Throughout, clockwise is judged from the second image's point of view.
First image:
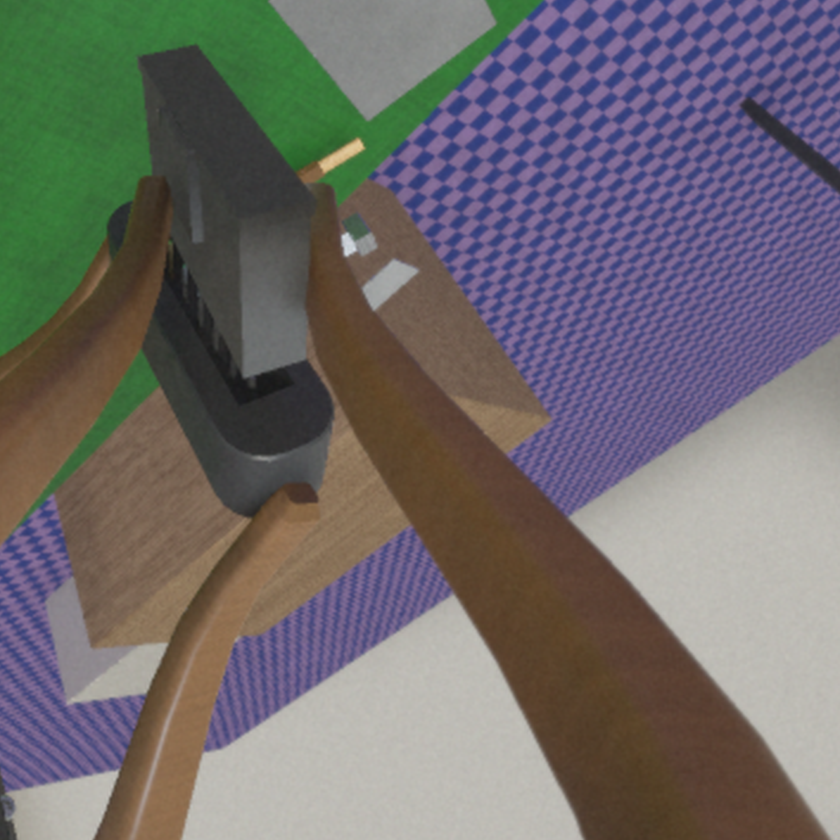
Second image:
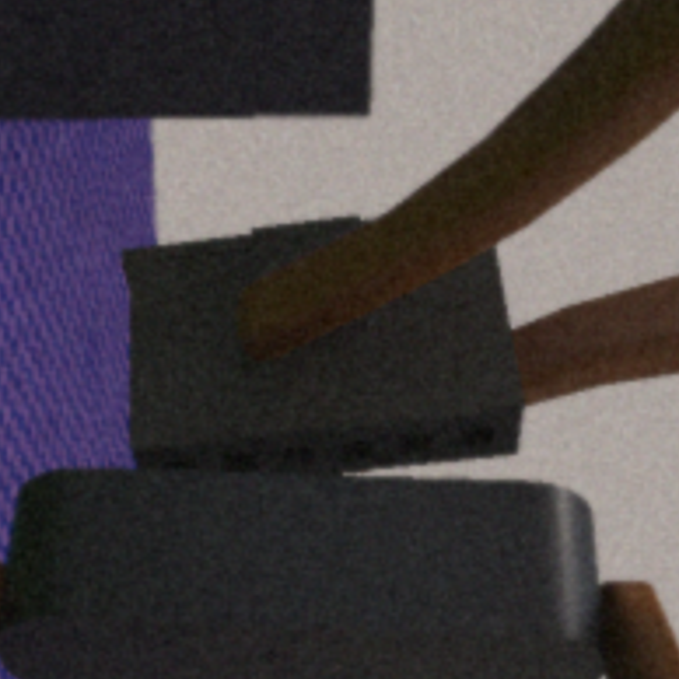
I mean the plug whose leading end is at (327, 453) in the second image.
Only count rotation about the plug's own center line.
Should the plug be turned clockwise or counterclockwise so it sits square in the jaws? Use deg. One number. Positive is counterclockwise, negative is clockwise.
+22.4
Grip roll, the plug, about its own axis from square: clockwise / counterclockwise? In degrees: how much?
Clockwise, 22.4°
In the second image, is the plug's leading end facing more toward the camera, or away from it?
Toward
